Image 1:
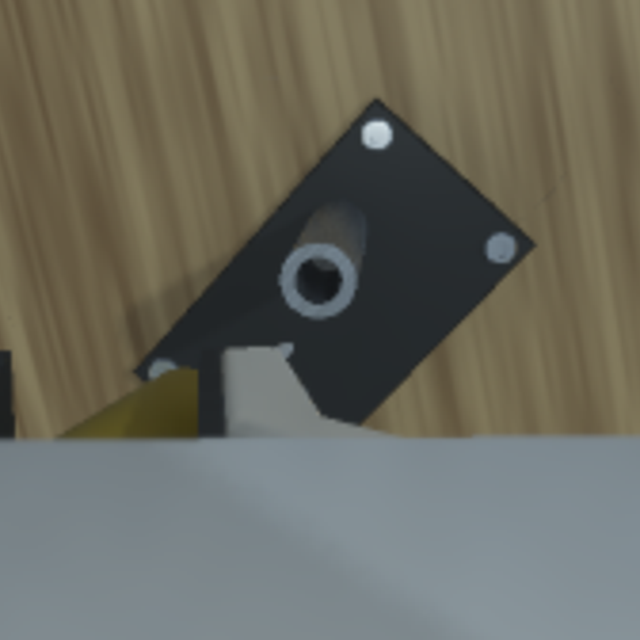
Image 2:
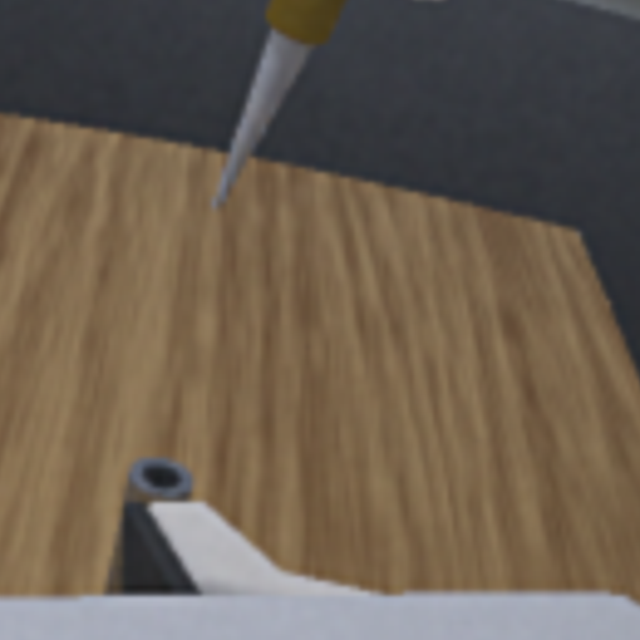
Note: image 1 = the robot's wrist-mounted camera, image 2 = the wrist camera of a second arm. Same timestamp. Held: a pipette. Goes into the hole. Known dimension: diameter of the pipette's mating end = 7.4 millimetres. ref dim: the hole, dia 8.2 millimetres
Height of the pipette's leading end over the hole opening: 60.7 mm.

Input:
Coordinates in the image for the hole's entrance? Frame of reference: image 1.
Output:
(318, 280)

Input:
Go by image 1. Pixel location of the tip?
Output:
(288, 347)

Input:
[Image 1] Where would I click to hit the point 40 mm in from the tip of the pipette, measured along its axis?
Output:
(175, 429)

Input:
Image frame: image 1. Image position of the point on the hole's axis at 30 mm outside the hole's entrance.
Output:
(305, 314)

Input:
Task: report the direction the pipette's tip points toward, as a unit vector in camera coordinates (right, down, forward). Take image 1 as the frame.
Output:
[0.35, -0.26, 0.90]

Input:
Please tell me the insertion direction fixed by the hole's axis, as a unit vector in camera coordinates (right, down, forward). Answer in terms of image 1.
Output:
[0.15, -0.28, 0.95]

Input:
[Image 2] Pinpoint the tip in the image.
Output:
(216, 206)

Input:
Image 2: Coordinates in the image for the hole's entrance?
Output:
(161, 476)

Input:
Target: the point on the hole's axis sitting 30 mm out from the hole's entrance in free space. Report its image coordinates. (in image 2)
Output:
(188, 349)

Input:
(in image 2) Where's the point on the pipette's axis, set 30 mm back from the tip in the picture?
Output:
(281, 60)

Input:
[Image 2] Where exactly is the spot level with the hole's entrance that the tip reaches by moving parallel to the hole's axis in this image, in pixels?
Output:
(158, 480)

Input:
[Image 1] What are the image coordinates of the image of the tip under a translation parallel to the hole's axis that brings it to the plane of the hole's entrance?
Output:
(318, 271)

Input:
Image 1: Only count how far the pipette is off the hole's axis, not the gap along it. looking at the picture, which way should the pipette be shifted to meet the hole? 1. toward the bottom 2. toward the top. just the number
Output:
1

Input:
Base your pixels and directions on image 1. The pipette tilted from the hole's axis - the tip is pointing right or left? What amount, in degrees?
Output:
right, 12°

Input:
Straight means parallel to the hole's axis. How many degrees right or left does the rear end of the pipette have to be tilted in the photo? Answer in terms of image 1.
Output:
12° right.
